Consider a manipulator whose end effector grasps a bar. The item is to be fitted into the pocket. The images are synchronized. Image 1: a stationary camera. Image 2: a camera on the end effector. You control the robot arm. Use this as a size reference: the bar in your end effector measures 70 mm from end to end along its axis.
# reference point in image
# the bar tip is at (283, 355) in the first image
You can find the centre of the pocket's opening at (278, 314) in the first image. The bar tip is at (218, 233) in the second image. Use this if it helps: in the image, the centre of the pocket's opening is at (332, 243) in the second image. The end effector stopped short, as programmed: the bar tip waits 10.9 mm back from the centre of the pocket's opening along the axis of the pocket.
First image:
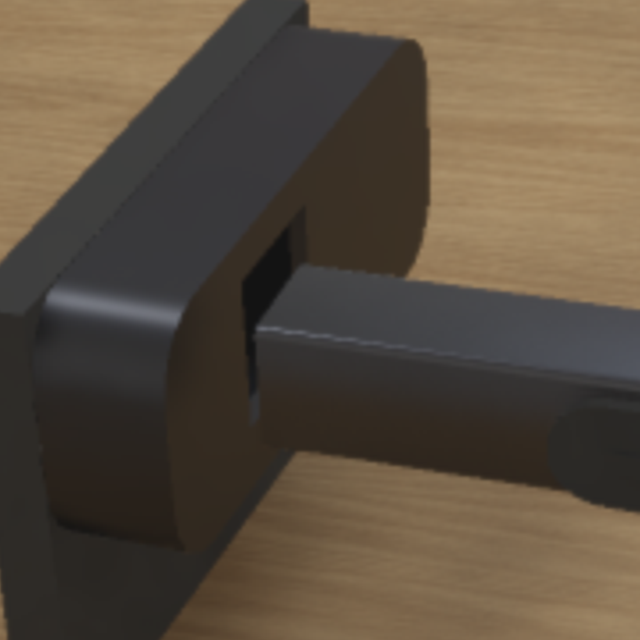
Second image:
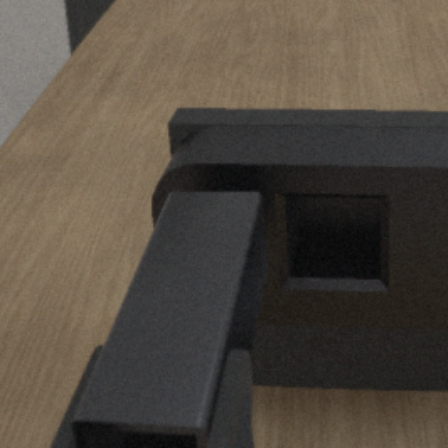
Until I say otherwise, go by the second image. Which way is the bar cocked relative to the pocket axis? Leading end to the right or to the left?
left

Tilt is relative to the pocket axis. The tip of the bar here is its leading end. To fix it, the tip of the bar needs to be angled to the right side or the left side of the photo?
It needs to be angled to the right side.

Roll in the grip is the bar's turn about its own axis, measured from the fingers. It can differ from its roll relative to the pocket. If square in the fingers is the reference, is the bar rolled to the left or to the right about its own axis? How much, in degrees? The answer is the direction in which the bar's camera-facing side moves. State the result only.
0°

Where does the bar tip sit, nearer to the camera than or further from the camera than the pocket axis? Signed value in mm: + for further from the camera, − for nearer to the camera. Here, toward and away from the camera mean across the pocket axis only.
-2

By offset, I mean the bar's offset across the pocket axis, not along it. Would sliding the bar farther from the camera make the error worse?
No

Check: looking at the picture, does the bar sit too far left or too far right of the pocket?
Too far left

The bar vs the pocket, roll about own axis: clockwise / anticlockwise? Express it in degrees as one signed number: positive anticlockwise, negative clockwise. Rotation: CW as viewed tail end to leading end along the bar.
0
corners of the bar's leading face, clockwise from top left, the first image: (303, 260), (309, 379), (262, 449), (254, 329)
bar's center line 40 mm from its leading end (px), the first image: (548, 393)
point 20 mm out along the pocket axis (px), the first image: (400, 333)
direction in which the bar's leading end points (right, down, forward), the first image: [-0.92, -0.19, 0.33]
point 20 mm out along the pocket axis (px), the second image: (325, 293)
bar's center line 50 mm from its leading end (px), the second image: (172, 386)
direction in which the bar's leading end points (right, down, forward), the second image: [0.02, -0.43, 0.90]
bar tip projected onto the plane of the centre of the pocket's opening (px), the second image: (227, 209)
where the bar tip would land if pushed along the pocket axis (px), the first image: (214, 344)

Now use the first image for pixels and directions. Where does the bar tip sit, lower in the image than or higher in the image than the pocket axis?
lower

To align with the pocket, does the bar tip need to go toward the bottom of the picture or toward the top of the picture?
up
